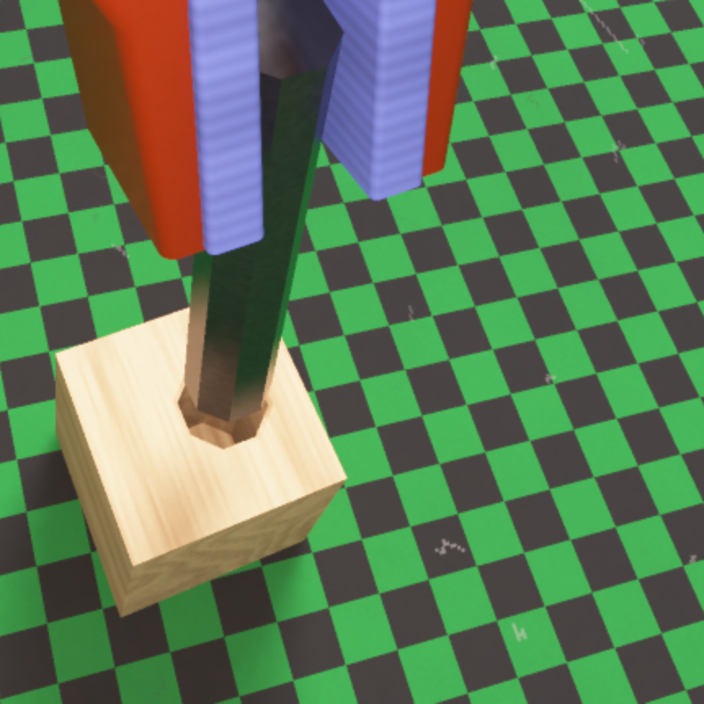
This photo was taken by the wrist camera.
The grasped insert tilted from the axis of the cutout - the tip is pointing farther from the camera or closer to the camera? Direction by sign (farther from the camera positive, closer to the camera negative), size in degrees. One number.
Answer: -4.9
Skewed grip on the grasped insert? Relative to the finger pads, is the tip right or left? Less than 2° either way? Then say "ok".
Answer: ok
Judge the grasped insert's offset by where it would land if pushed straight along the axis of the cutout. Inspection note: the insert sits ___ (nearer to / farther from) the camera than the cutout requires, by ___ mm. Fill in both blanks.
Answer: Nearer to, 1.7 mm
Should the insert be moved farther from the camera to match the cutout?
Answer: Yes
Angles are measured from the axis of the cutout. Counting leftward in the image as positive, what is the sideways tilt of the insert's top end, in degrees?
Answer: 4.9°
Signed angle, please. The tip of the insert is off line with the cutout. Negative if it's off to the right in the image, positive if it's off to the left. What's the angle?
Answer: -4.9°
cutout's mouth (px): (223, 402)
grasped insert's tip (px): (228, 381)
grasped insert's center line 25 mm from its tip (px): (241, 287)
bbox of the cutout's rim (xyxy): [179, 360, 266, 446]
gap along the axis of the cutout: 12.7 mm
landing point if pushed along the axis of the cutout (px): (217, 412)
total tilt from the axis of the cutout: 6.9°
